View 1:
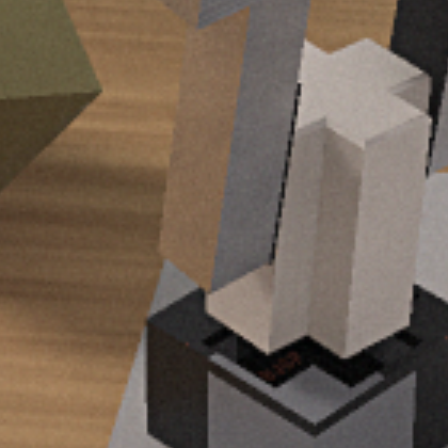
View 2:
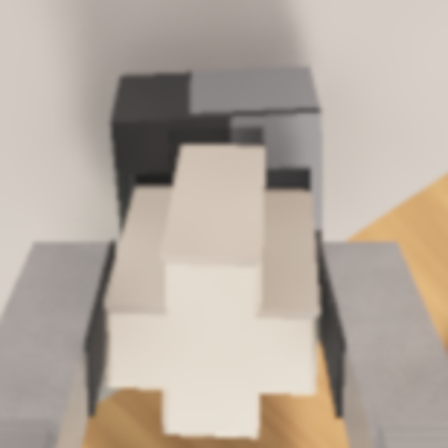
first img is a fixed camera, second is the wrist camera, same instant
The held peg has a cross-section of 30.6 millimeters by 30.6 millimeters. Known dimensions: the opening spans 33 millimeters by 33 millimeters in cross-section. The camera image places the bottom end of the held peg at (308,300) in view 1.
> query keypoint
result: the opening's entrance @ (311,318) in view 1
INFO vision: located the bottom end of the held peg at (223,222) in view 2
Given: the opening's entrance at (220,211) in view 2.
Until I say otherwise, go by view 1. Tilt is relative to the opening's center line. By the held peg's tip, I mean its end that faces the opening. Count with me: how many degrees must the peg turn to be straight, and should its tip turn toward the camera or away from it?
2 degrees, away from the camera.

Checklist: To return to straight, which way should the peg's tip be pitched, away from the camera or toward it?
The tip should be pitched 2° away from the camera.

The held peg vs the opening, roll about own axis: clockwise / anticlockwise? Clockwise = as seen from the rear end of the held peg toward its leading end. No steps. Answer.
clockwise

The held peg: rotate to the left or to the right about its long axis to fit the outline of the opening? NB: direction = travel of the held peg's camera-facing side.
right
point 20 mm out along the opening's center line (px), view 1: (314,216)
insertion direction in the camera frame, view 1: [-0.08, 0.82, 0.57]
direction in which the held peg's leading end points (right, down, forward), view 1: [-0.13, 0.84, 0.53]
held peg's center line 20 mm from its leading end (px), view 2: (217,280)
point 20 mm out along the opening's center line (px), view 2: (221,269)
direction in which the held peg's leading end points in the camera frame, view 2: [0.07, -0.42, 0.91]
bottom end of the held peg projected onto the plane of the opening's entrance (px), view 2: (223,213)
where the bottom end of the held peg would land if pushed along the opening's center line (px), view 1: (308,319)
